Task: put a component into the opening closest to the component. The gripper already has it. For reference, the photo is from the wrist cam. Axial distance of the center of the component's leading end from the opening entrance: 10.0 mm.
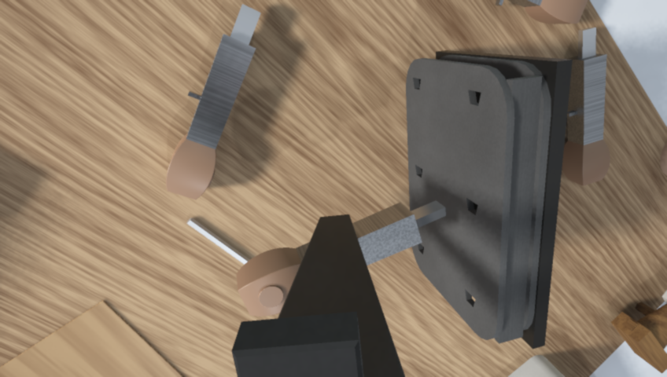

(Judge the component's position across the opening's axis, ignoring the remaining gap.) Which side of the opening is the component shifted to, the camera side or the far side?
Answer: The far side, 3.8 mm.

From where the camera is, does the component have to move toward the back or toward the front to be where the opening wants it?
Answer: front

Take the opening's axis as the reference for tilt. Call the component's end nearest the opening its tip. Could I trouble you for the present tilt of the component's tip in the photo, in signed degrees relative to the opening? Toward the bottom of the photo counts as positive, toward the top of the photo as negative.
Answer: -11.6°

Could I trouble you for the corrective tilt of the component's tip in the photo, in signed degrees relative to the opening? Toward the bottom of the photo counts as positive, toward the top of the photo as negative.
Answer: +11.6°

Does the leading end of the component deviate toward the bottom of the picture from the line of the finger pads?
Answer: No

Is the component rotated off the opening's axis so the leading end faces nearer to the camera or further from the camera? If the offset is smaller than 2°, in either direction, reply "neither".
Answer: Nearer

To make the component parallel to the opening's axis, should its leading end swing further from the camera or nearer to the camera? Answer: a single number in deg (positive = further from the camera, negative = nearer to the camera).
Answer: 6.0

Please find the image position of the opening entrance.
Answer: (471, 207)

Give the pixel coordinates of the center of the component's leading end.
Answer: (441, 208)

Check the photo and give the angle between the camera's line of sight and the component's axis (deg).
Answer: 71.5°

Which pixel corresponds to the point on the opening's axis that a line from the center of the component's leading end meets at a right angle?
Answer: (447, 212)
